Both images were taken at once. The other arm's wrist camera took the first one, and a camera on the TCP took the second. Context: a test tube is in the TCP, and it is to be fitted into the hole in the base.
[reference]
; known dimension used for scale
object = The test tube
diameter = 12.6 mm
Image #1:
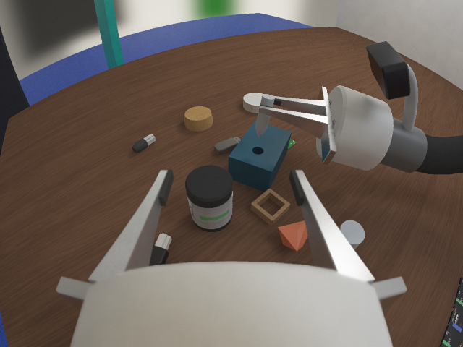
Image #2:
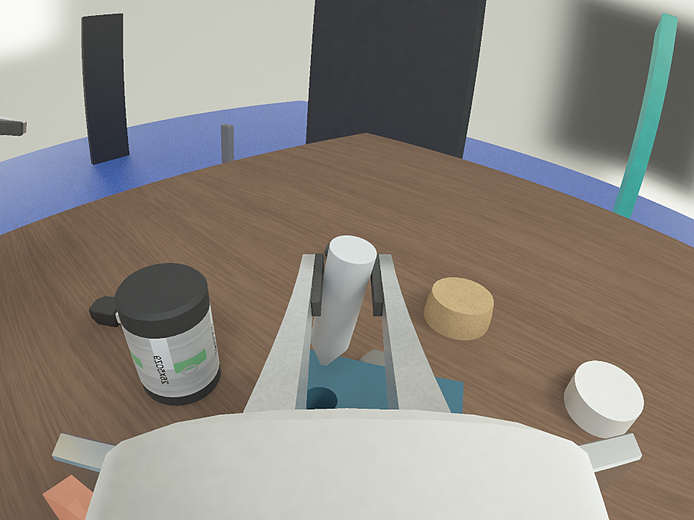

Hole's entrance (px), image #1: (257, 150)
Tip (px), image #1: (258, 136)
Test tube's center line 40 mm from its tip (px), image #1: (266, 103)
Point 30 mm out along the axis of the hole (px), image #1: (260, 129)
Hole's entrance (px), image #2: (319, 400)
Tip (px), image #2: (324, 361)
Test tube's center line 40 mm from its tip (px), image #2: (347, 271)
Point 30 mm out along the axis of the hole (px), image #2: (323, 341)
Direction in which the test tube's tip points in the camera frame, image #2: [-0.20, 0.79, 0.58]
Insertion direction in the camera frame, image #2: [-0.08, 0.86, 0.50]
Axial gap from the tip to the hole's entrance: 20 mm
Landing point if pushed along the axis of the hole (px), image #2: (321, 398)
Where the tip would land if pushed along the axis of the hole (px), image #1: (257, 150)
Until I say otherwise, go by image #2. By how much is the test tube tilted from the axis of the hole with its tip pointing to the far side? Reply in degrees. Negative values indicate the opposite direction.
6
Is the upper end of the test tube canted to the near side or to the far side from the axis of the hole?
Near side
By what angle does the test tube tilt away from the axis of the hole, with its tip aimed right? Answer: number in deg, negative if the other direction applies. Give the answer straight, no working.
-7
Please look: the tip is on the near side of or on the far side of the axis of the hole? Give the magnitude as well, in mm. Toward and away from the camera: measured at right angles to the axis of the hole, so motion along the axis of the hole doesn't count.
Far side, 1 mm
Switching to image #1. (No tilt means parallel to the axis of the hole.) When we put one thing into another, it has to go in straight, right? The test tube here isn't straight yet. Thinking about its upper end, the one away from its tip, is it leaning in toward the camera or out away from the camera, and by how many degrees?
Out away from the camera, 7 degrees.
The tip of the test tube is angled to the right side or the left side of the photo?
It is angled to the left side.
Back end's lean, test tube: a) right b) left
a
